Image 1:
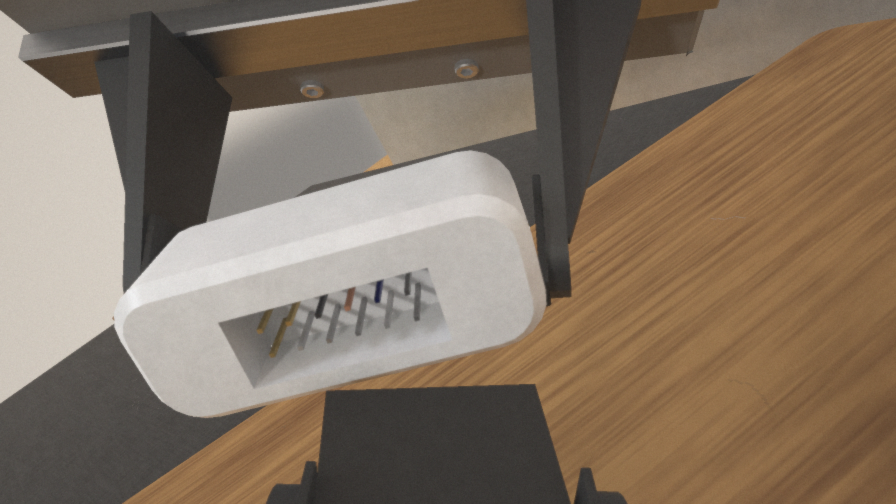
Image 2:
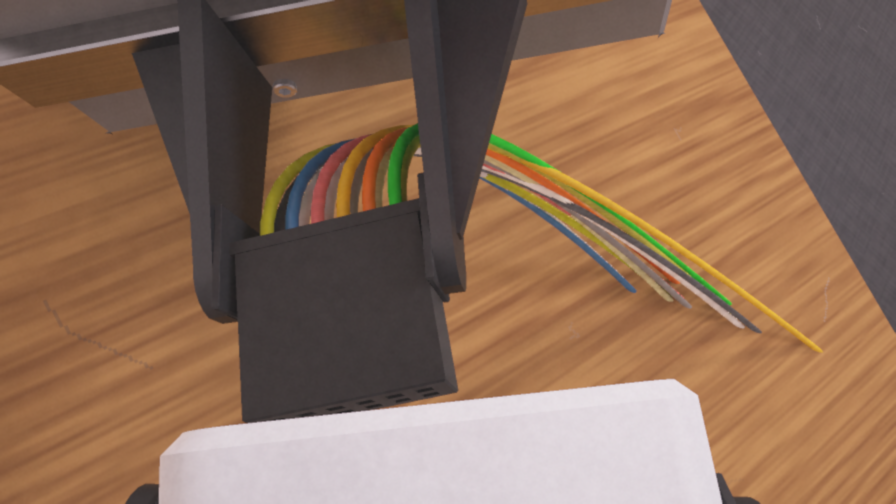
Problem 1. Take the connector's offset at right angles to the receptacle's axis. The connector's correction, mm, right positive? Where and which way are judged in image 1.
-14.0 mm
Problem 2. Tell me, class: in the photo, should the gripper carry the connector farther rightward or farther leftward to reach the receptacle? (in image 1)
It should carry it farther leftward.
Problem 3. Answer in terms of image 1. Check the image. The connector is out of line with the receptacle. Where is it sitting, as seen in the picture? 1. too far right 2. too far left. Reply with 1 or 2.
1
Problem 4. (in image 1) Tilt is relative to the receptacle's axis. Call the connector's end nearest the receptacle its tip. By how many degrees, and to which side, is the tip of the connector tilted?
5° to the left
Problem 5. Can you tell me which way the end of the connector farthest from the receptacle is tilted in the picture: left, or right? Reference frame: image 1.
Right
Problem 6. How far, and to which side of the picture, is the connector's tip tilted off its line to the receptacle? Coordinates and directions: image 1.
5° to the left
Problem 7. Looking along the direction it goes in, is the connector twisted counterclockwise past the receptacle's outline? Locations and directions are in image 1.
No.
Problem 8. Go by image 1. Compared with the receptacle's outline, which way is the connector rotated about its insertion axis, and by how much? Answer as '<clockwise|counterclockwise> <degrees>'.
clockwise 18
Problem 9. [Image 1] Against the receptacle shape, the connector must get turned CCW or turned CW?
CCW
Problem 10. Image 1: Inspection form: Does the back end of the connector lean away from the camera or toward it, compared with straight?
The back end leans 4° away from the camera.
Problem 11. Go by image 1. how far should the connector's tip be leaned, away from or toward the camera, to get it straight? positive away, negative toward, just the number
+4°
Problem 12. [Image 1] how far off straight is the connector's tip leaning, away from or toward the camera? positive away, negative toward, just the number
-4°
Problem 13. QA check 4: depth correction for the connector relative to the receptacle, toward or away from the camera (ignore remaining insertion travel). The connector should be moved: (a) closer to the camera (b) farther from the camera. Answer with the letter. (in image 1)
a
